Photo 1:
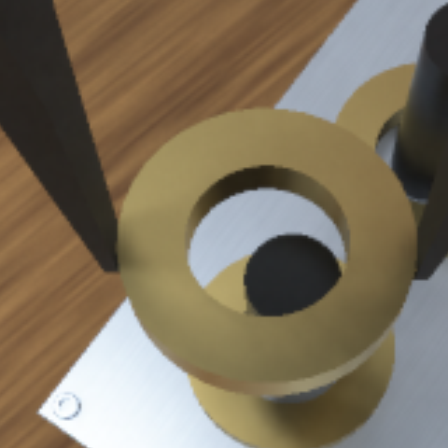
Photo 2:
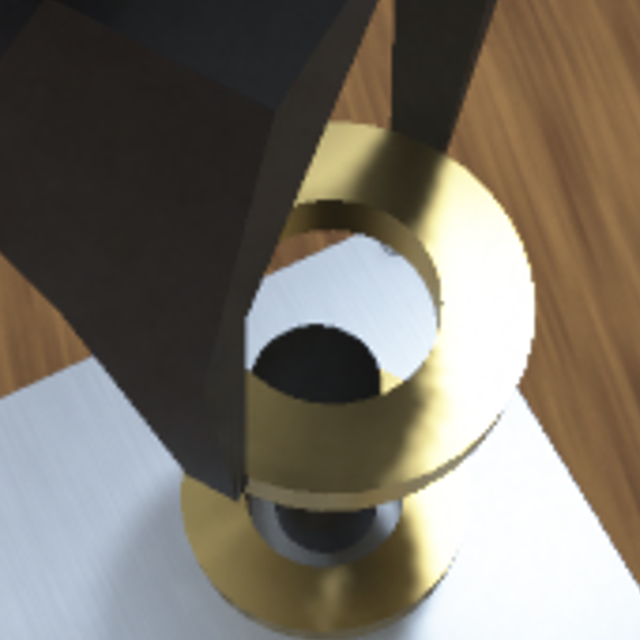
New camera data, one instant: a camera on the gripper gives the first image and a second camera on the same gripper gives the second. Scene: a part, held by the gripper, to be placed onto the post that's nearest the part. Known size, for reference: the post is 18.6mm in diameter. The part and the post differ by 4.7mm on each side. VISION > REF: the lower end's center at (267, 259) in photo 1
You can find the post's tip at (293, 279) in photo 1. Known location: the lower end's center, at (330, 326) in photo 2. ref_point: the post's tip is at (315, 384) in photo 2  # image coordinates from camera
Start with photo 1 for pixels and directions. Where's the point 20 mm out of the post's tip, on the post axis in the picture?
(295, 235)

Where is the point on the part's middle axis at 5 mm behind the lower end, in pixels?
(267, 247)

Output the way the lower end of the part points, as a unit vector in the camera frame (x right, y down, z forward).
[-0.02, 0.26, 0.97]

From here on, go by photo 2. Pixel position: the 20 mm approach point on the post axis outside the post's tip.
(309, 315)

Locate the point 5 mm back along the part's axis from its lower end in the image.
(331, 309)

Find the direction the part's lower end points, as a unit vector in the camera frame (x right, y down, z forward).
[-0.02, 0.26, 0.97]

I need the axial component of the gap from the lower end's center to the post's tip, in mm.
9.3

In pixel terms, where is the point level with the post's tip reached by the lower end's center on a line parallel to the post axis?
(332, 357)

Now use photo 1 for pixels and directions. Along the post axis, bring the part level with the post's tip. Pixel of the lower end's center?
(267, 278)

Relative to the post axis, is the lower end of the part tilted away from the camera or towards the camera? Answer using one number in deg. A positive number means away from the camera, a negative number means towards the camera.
-3

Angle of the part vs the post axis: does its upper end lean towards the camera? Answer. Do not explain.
no

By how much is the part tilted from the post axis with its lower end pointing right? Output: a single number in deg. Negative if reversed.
-1
